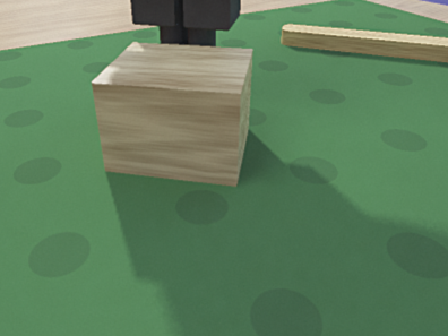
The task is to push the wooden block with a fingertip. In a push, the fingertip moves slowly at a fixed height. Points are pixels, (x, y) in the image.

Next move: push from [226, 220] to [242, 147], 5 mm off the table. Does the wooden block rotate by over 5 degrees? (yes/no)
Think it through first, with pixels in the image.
In the image, it goes mostly up.
The center of mass is at [180, 108]. Projected to the push's height, it's at [181, 139].
The push's line passes right of the center of mass.
Pushing up, right of the center of mass, turns it counterclockwise.
Answer: yes
